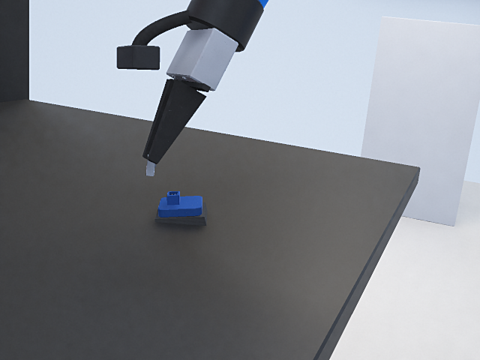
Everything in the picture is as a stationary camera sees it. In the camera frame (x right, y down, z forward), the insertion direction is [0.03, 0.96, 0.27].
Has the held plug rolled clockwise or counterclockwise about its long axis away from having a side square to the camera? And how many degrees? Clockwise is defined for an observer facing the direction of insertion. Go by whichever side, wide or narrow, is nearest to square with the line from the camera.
Hard to tell from this view: probably between 12° clockwise and 33° counterclockwise. I'd look again from closer, or from another side.

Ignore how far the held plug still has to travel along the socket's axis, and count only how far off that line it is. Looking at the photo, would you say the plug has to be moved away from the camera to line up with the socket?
No

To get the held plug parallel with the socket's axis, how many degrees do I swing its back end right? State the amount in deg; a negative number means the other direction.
-10

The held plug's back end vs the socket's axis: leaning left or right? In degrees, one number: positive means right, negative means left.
10

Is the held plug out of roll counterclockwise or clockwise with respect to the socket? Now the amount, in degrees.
Unclear from this view: somewhere between 29° clockwise and 16° counterclockwise. A closer look or another angle would help.

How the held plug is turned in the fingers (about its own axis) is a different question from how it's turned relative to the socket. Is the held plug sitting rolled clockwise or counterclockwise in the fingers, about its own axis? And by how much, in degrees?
Can't tell exactly from this view: somewhere between 26° clockwise and 20° counterclockwise. I'd look again from closer, or from another side.
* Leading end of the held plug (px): (150, 174)
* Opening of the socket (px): (173, 193)
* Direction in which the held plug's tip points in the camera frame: [-0.14, 0.96, 0.25]
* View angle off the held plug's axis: 75°
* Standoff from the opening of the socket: 16.9 mm
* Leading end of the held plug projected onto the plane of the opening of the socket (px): (151, 189)
